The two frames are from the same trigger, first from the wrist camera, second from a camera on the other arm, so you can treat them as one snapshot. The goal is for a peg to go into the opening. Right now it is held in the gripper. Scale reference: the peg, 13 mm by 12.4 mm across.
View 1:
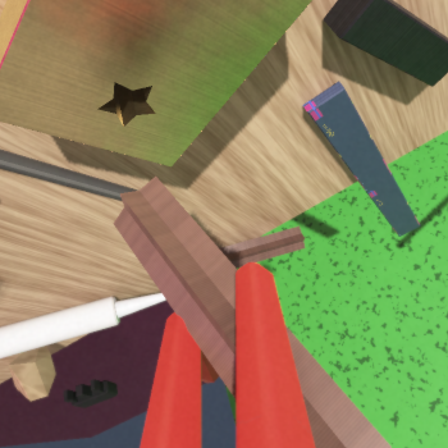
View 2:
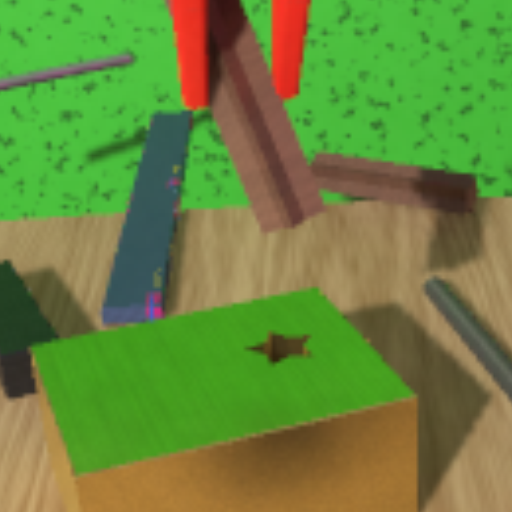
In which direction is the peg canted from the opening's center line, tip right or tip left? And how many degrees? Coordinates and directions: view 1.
22° left

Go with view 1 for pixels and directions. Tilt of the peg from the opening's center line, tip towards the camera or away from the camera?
away

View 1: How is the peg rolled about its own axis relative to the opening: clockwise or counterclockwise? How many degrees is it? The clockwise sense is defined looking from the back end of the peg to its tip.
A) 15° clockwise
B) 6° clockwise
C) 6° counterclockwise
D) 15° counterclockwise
D

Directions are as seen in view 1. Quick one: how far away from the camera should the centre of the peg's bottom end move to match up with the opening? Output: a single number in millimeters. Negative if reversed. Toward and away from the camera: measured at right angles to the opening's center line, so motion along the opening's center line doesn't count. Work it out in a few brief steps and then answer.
View 1: tip at (140, 202), opening at (129, 104)
View 2: tip at (295, 220), opening at (282, 347)
Let g be the gap along the axis, d the offset away from view 1's camera, and s the offset to the right in view 1
s ≈ -1.7 mm
In view 1 it looks 20.1 mm out along the axis: 0.65 g + 0.76 d + 0.01 s = 20.1
In view 2 it looks 23.9 mm out along the axis: 0.88 g + 0.39 d + 0.28 s = 23.9
Solving: g = 25.7 mm, d = 4.5 mm
Final answer: -4.5

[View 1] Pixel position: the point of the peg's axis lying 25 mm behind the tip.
(213, 295)

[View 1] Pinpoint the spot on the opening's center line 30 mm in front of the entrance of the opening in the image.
(150, 204)

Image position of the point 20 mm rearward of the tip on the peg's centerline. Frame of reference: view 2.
(255, 123)

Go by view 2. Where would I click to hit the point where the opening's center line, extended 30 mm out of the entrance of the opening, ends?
(273, 205)

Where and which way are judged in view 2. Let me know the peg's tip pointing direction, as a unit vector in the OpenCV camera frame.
[0.37, 0.88, 0.31]

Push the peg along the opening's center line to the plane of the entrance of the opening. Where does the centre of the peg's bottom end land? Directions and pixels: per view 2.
(301, 339)

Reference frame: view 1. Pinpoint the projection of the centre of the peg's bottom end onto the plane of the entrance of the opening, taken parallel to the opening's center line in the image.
(124, 118)
